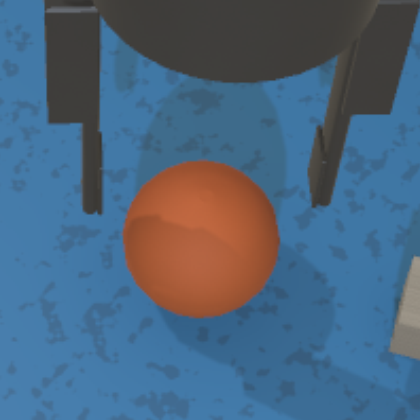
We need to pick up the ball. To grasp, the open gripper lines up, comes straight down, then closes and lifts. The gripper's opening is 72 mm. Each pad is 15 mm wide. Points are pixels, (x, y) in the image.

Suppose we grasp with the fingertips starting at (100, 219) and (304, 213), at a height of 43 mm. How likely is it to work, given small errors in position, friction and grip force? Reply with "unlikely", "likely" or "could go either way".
could go either way
